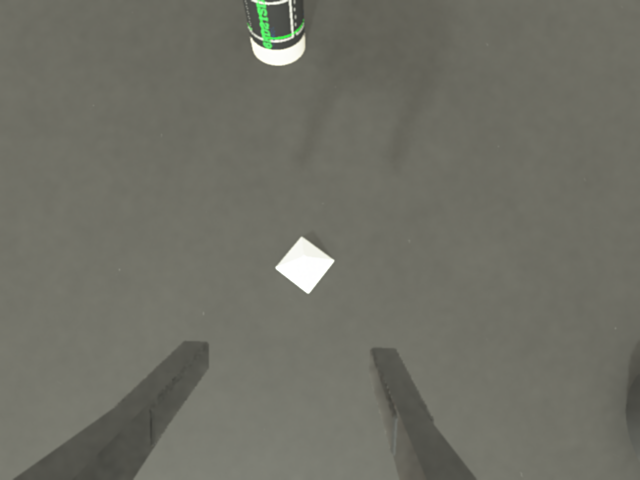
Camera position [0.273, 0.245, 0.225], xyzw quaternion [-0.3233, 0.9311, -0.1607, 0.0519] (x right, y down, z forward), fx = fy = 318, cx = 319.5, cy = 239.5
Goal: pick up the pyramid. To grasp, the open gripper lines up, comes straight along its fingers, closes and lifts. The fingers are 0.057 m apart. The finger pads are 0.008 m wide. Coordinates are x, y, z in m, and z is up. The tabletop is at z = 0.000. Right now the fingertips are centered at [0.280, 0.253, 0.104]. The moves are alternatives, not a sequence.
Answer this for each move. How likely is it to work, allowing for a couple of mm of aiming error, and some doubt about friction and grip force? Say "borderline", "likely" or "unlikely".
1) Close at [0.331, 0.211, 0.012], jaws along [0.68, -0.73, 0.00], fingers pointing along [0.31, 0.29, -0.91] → unlikely
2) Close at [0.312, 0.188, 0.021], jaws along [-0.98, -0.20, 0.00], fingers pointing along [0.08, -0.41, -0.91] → unlikely
